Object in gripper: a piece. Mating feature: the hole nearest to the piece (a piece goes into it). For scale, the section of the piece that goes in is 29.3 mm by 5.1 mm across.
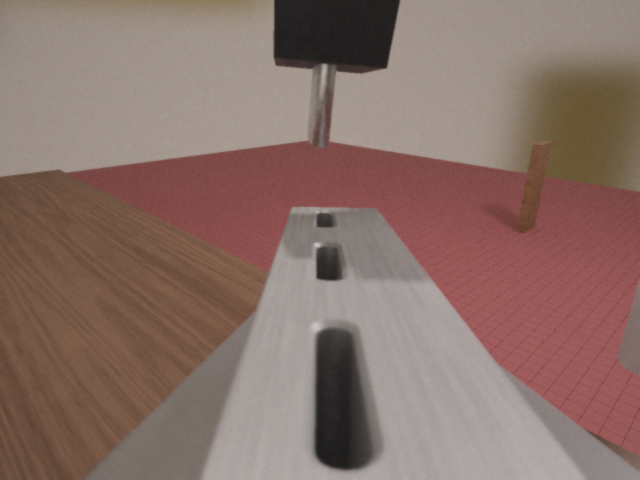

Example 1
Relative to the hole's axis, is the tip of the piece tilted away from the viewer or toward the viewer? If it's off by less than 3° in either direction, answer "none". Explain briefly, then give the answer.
Tip at (317, 142)
30 mm back along its center line: (326, 40)
If it were straight, that would be at (318, 41)
The difference has a component of 1.6 px toward the viewer
At about 0.66 px/mm, that's 1.6 / 0.66 = 2.4 mm
Its tail end leans asin(2.4 / 30) = 5° that way, so its tip points away from the viewer
Answer: Away

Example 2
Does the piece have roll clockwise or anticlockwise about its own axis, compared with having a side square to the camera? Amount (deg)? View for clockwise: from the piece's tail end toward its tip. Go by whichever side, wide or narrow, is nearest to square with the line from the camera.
5° anticlockwise

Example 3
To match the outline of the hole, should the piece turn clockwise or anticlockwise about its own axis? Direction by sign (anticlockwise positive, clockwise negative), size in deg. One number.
-5

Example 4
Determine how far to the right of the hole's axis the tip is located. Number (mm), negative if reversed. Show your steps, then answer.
Tip at (317, 142), hole at (324, 217)
Gap along the axis ≈ 24.8 mm
Pushed straight in, it lands at (315, 218)
Its miss has a component of 9.1 px to the left
Scale that way ≈ 2.98 px/mm
Offset = 9.1 / 2.98 = 3.1 mm
Answer: -3.1

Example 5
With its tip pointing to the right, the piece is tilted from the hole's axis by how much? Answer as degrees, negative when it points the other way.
-4

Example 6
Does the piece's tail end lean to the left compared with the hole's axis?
No
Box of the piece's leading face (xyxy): [307, 137, 328, 148]
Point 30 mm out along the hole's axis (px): (326, 125)
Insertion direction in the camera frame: [-0.01, 0.97, 0.24]
